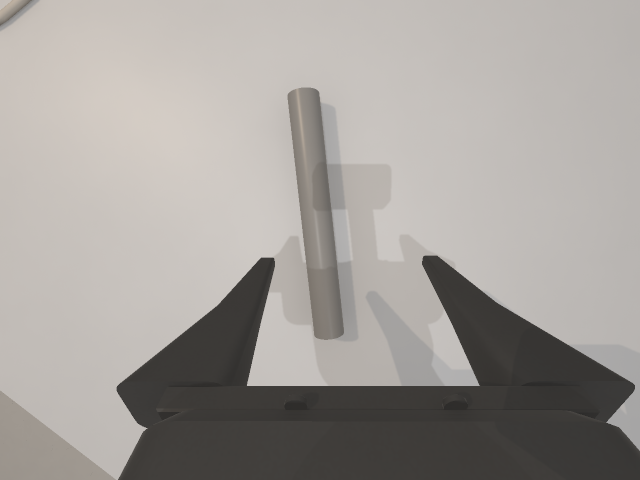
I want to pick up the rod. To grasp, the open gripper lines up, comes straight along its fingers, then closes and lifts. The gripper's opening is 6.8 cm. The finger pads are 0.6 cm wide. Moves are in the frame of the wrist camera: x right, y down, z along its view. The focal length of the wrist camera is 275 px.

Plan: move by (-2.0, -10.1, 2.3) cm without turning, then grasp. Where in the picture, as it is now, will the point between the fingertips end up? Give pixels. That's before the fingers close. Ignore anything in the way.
(306, 72)

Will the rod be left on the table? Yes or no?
Yes

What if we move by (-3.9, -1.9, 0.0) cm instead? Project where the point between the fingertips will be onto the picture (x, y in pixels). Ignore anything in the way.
(264, 219)

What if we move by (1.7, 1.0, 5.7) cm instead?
(364, 270)
